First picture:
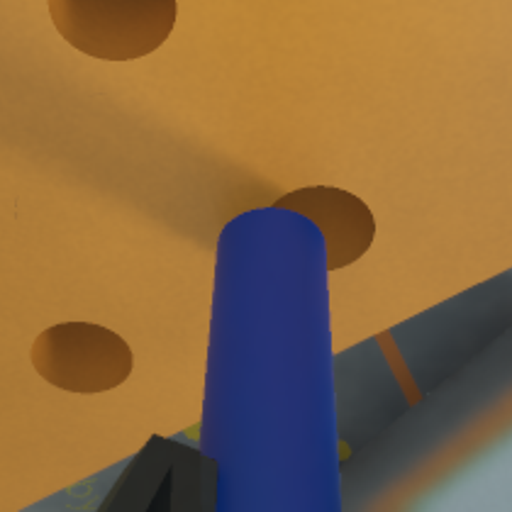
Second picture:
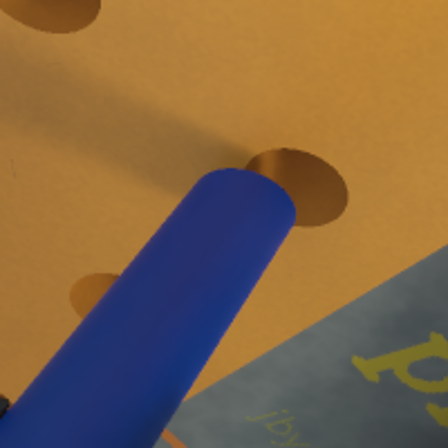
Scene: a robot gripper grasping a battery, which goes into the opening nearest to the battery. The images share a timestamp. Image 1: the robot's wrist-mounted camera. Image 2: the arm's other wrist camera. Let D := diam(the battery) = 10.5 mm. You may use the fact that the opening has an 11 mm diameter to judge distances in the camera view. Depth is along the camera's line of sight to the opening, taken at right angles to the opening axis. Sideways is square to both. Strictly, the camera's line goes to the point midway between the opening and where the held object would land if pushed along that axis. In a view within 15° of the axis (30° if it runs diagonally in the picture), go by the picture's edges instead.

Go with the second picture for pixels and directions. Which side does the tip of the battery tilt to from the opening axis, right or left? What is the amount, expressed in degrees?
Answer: Left, 1°

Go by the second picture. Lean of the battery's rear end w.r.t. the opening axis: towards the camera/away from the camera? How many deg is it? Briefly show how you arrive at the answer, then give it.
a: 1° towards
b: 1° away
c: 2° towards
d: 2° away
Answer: If it were straight, the battery would be seen about 53° from end-on
It's seen about 55° from end-on
Its rear end leans 55 - 53 = 2° away from the camera, so its tip points towards the camera
Answer: d

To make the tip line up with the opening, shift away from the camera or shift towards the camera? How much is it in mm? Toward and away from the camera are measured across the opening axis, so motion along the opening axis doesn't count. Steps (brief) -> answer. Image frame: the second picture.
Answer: The second picture: tip at (247, 202), opening at (295, 188)
The first picture: tip at (271, 244), opening at (318, 229)
Let g be the gap along the axis, d the offset away from the second picture's camera, and s the offset to the right in the second picture
s ≈ -3.2 mm
In the second picture it looks 3.1 mm out along the axis: 0.78 g + 0.63 d + 0.01 s = 3.1
In the first picture it looks -4.7 mm across the axis (right is positive): -0.68 d + 0.74 s = -4.7
Solving: g = 1.2 mm, d = 3.4 mm
Answer: Towards, 3.4 mm

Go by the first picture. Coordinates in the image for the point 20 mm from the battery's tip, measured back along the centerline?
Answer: (268, 456)

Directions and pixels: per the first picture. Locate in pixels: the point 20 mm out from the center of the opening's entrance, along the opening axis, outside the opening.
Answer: (331, 427)

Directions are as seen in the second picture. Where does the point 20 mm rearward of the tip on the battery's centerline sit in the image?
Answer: (106, 396)

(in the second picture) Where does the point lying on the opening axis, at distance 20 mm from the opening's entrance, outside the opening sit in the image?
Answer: (169, 370)

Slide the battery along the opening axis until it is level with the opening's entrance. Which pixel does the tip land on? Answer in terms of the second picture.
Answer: (254, 193)

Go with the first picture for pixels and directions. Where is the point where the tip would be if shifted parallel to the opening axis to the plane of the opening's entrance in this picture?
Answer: (271, 234)

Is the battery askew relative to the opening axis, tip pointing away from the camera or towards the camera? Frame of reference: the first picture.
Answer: Towards

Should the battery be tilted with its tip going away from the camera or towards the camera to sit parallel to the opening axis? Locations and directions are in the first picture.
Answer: Away
